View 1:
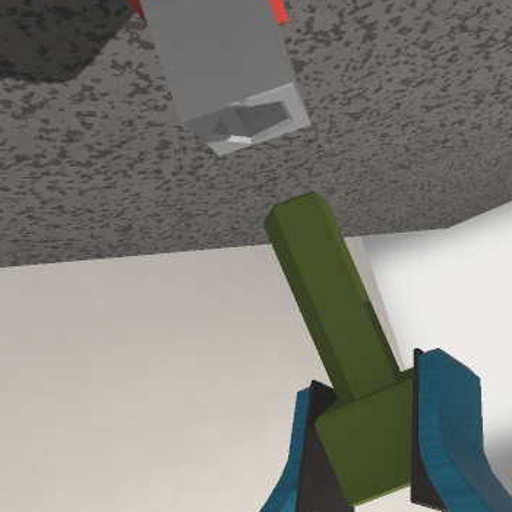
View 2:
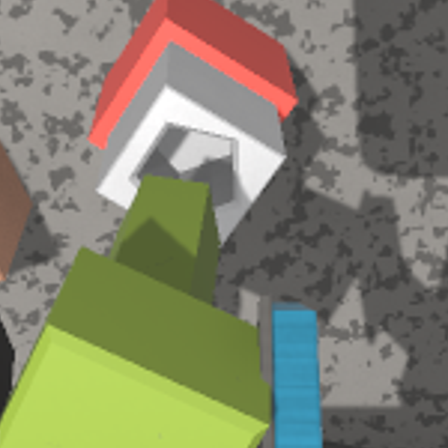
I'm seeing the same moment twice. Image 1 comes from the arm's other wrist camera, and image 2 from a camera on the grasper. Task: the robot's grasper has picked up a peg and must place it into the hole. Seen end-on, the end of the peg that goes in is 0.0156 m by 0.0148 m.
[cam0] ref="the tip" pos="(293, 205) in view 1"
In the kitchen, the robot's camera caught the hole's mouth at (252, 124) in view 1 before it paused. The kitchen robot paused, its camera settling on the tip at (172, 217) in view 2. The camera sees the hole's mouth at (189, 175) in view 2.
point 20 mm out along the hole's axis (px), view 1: (281, 209)
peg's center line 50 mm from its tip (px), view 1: (382, 412)
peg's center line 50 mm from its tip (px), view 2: (128, 392)
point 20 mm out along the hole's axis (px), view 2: (188, 226)
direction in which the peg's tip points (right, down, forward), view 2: [0.11, -0.37, 0.92]
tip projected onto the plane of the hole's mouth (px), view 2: (175, 167)
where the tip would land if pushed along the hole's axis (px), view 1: (264, 119)
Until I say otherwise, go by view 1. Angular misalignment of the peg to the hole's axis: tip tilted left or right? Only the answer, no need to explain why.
left
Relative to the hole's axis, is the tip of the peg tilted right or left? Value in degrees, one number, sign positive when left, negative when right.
4.5
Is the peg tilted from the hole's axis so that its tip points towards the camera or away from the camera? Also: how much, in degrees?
away, 0.7°
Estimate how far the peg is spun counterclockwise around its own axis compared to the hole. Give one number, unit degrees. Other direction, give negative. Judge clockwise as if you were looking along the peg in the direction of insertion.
7.6
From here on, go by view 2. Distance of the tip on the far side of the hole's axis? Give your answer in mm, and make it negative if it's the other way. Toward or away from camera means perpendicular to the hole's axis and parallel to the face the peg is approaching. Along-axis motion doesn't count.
-1.3
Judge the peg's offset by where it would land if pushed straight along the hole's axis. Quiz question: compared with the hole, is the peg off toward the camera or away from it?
Toward it
